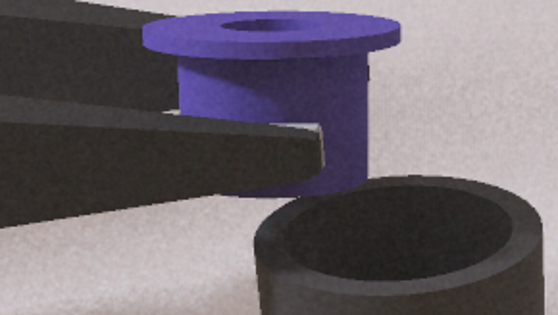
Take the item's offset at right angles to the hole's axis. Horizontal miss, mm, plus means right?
-15 mm

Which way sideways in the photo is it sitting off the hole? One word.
left

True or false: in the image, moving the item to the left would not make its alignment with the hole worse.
False

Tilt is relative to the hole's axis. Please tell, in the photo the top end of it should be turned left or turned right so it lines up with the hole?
left

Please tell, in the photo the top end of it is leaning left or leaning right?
right

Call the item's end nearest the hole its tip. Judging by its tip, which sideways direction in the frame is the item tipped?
Left

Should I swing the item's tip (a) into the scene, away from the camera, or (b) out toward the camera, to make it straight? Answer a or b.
a

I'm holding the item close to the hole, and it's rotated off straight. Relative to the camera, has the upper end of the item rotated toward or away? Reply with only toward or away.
away

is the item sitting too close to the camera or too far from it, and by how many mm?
too far from the camera, 4 mm

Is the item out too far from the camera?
Yes

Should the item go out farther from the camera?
No
